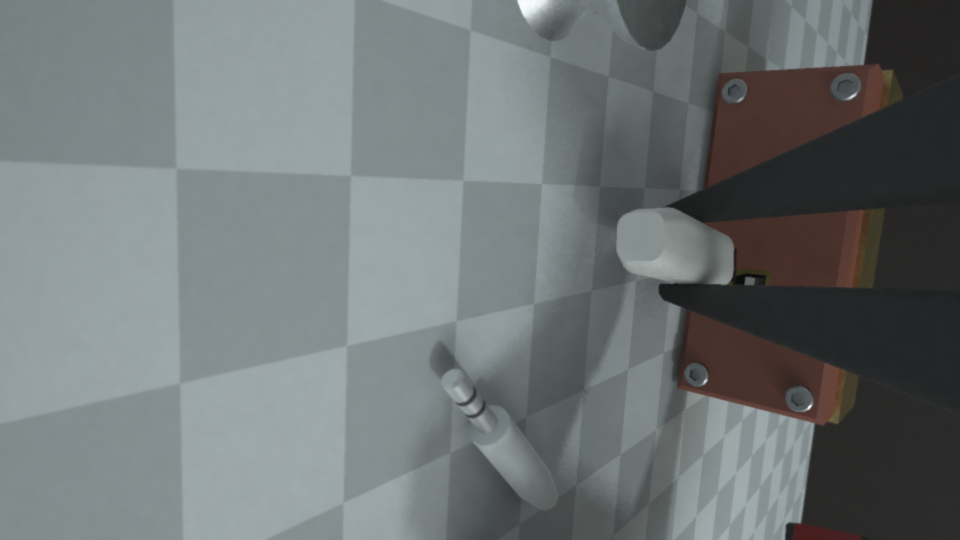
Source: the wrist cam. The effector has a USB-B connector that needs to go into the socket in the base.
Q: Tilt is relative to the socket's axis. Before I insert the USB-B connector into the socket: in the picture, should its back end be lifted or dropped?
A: Dropped

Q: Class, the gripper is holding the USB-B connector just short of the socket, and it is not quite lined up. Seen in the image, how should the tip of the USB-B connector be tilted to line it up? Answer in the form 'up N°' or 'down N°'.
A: up 5°

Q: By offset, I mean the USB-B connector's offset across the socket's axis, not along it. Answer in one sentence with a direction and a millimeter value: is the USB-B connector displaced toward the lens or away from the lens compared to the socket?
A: It is displaced 3.1 mm away from the lens.

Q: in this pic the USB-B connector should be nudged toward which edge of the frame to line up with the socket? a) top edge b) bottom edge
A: b

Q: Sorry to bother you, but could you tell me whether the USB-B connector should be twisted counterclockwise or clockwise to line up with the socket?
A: Clockwise

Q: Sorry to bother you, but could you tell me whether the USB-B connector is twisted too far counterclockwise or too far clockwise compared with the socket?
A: Counterclockwise

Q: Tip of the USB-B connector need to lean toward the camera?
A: Yes

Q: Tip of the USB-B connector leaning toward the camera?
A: No
